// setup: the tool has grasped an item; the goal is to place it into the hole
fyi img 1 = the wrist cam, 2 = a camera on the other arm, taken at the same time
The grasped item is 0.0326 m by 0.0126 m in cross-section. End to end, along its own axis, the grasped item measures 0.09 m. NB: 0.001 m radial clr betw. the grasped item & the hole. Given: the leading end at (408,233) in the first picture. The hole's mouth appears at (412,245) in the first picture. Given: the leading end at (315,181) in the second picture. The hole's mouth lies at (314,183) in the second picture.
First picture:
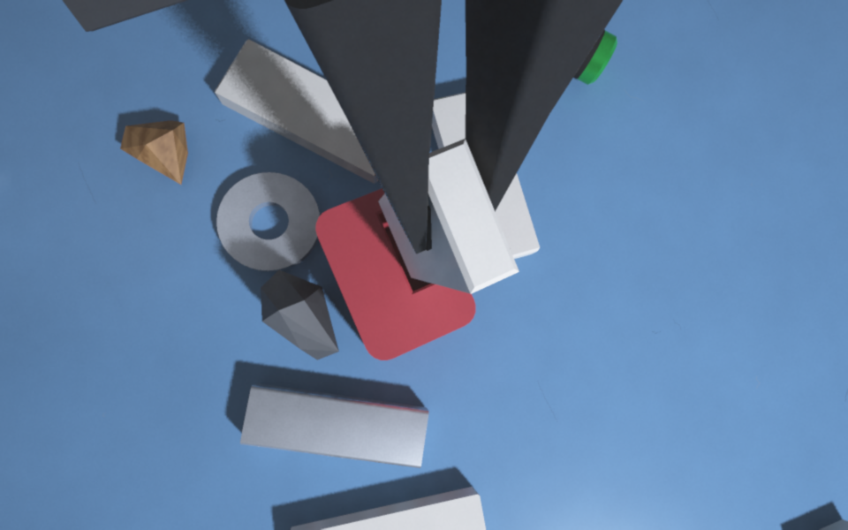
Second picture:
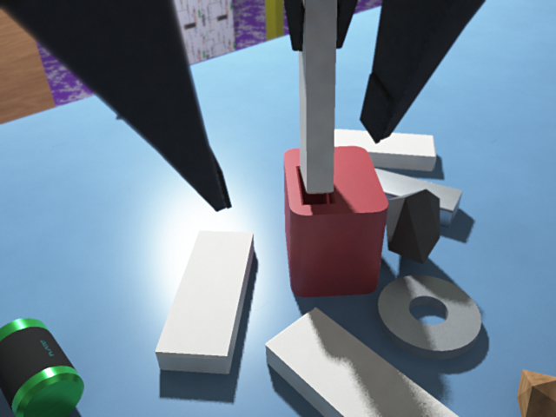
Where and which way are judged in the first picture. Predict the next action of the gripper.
Swing the item's tail end 4 degrees to the left and 9 degrees toward the top of the picture, pivoting on its leading end. Shift the item 1.7 mm to the right and 3.9 mm toward the bottom of the picture. Then slide it straight in.
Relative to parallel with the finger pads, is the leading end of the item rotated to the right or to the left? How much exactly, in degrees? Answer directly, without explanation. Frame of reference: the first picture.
0 degrees
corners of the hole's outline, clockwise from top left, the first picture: (378,213), (411,200), (445,277), (412,291)
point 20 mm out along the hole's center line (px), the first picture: (416,235)
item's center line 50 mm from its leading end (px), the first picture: (433,226)
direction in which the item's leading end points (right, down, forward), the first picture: [-0.18, -0.04, 0.98]
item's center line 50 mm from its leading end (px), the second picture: (315,79)
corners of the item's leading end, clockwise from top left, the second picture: (302,170), (321,169), (330,192), (308,193)
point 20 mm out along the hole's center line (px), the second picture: (315,149)
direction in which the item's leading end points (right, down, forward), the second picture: [0.03, 0.90, 0.43]
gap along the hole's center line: 4.3 mm
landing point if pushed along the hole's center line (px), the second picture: (315,188)
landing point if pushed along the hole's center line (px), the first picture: (408,235)
